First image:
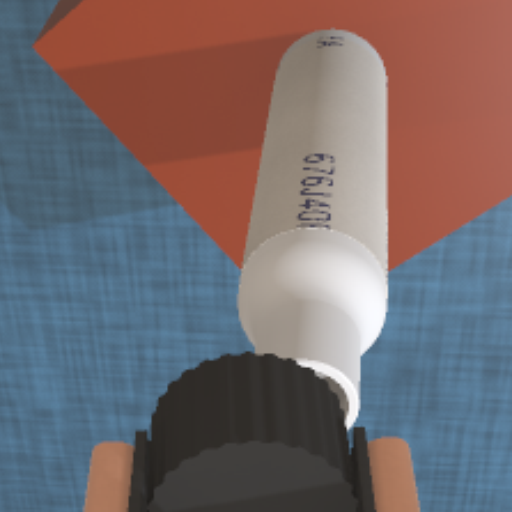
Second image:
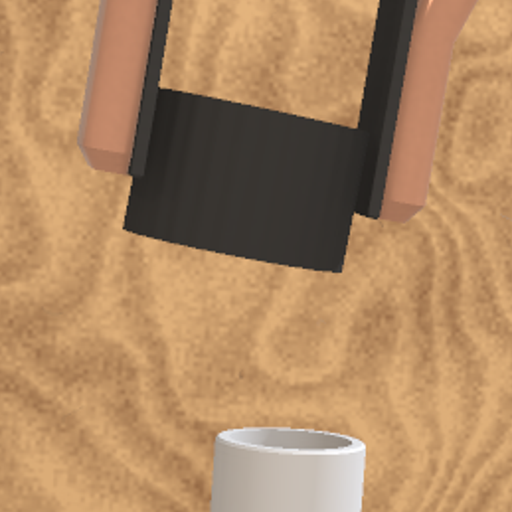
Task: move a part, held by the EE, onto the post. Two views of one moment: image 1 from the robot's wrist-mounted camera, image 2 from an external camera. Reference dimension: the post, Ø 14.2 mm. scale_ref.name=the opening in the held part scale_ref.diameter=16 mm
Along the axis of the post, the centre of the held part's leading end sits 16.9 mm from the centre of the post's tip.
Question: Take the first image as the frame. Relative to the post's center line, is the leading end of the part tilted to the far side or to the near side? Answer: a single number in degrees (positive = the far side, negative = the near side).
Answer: 1
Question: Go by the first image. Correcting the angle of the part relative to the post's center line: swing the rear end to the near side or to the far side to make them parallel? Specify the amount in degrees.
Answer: 1 degree to the far side
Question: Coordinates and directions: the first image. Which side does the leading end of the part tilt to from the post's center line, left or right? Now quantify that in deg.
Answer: 7 degrees left
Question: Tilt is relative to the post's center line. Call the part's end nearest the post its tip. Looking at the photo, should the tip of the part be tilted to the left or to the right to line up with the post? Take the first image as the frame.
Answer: To the right.
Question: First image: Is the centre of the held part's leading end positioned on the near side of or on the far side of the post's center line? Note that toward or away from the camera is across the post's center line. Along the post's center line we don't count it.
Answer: near side
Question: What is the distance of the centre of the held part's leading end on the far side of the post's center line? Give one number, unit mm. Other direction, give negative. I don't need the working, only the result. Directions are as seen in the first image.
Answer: -10
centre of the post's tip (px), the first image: (303,405)
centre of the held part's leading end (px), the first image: (248,430)
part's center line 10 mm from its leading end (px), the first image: (251,492)
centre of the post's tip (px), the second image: (291,439)
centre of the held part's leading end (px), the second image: (233,250)
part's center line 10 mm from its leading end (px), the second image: (253,150)
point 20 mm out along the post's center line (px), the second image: (306,230)
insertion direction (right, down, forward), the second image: [-0.09, 0.99, 0.09]
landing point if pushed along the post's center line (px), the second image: (221,420)
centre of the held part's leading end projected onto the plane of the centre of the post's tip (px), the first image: (260,339)
